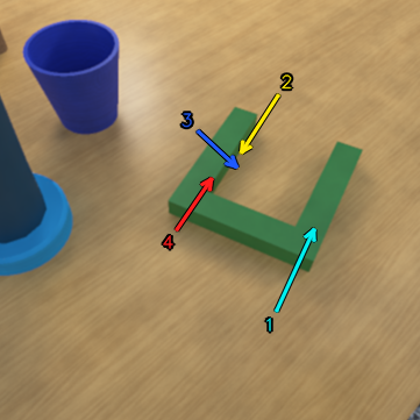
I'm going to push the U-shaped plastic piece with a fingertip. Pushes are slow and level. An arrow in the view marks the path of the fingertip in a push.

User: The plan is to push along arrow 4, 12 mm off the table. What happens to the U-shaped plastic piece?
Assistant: It slides, and turns clockwise by about 20° (seen from above).

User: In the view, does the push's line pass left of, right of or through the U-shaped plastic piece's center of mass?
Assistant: Left of it

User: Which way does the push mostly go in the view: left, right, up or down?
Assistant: up

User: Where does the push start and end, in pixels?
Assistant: From [176, 229] to [211, 179]
